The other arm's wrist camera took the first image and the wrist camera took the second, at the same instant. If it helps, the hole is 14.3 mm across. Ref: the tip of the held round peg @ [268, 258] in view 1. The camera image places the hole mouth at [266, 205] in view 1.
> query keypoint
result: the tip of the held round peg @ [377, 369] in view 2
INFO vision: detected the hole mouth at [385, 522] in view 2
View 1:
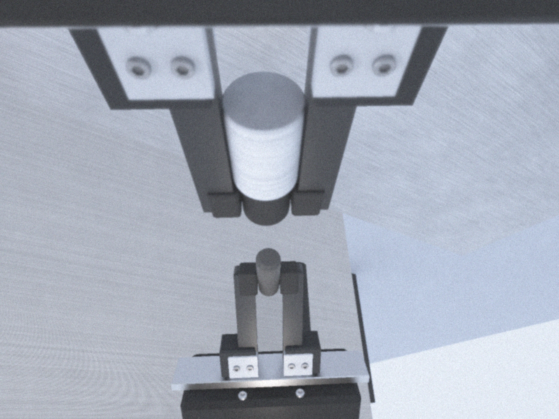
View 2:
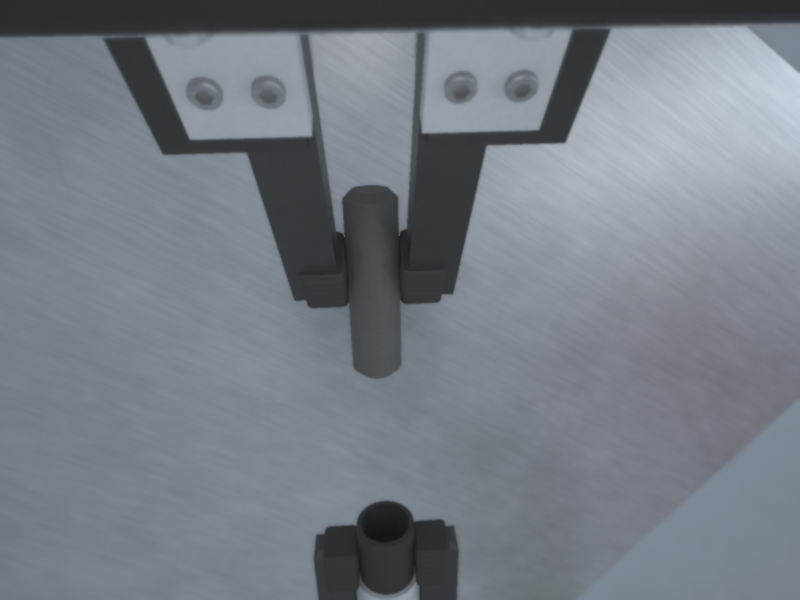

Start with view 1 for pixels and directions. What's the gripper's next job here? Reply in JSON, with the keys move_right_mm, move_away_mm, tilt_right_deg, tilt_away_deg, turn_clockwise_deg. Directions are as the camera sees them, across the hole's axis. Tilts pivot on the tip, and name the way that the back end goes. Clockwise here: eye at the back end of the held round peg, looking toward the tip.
{"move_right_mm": -0.3, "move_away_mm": -0.5, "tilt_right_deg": 0, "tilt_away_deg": 0, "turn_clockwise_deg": 0}
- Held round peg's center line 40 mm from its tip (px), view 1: [268, 283]
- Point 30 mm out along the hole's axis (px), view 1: [267, 239]
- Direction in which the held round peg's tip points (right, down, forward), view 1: [0.02, -0.49, -0.87]
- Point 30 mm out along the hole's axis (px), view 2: [381, 441]
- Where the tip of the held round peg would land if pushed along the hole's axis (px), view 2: [384, 521]
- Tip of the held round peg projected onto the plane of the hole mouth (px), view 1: [267, 203]
